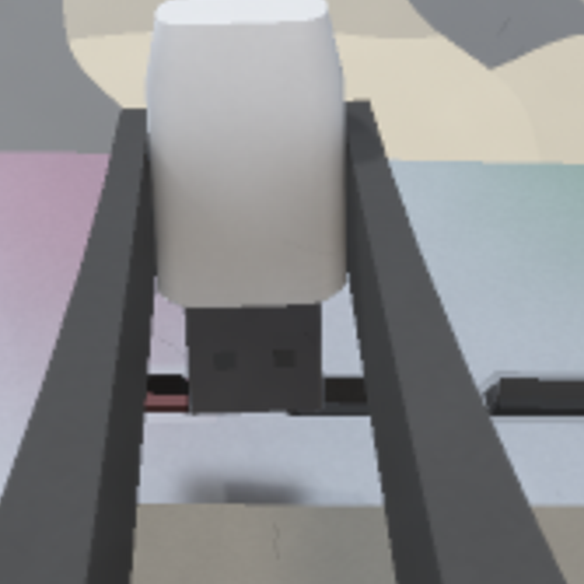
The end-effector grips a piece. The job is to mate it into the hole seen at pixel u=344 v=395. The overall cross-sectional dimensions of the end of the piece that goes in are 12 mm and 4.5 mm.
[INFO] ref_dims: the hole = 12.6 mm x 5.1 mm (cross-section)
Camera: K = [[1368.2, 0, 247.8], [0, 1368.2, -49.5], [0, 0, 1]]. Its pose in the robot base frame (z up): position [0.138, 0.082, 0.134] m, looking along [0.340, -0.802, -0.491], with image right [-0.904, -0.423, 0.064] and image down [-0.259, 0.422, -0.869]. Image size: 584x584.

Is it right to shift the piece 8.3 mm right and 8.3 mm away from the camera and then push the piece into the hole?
Not yet. Tilt the piece's upper end 7.0° right and 11.2° towards the camera, pivoting on its tip. Then make that move, and slide it straight in.
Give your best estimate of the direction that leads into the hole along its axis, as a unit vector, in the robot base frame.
[0.00, 0.00, -1.00]
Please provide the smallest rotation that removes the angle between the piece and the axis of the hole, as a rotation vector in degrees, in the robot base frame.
[-8, -10, 0]
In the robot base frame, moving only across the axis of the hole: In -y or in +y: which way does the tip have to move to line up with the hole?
-y
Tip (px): (256, 399)
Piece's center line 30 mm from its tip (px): (244, 96)
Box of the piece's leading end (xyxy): [189, 381, 323, 417]
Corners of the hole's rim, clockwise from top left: (279, 375), (404, 376), (411, 416), (283, 415)
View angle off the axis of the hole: 43.1°
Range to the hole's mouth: 14.2 cm
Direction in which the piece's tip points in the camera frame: [0.03, 0.95, 0.30]
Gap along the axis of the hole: 6.8 mm
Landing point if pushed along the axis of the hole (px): (251, 450)
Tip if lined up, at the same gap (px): (351, 345)
